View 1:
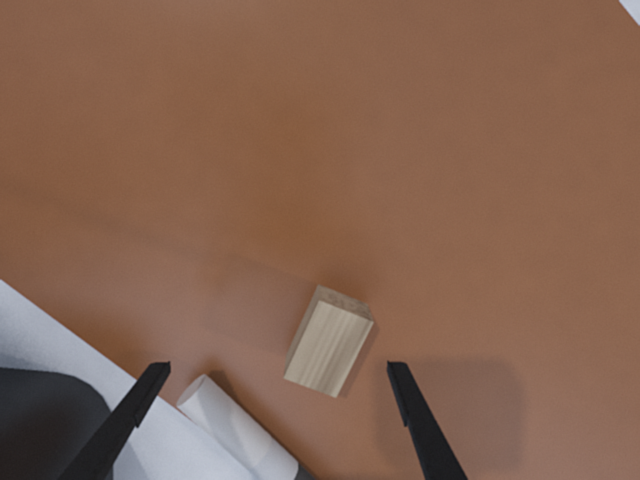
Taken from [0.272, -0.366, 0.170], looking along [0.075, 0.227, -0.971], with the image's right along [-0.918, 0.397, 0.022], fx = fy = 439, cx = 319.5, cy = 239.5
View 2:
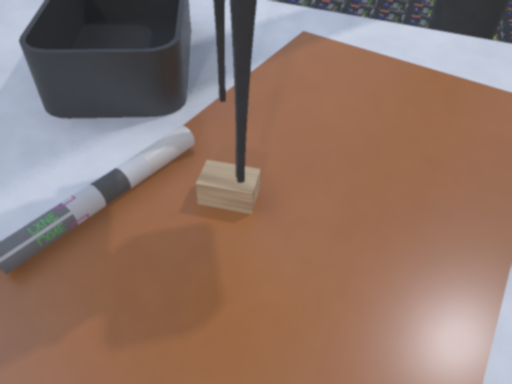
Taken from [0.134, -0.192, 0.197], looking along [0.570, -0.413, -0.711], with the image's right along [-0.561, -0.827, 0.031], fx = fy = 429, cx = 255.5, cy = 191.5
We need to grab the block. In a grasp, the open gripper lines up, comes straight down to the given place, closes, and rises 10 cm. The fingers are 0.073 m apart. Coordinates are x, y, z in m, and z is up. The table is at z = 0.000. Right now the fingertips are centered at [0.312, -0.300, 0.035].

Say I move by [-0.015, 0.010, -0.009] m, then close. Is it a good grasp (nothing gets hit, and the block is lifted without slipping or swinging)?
No

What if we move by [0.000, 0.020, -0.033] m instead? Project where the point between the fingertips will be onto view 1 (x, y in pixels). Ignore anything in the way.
[304, 365]
